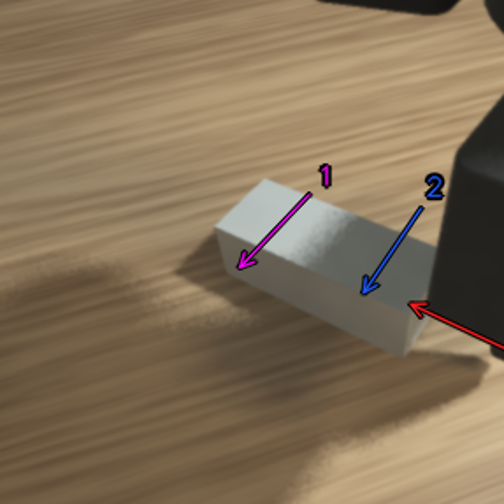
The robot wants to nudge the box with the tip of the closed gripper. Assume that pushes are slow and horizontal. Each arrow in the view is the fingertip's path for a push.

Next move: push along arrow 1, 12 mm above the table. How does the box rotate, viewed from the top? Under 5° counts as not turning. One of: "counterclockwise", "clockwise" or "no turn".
counterclockwise
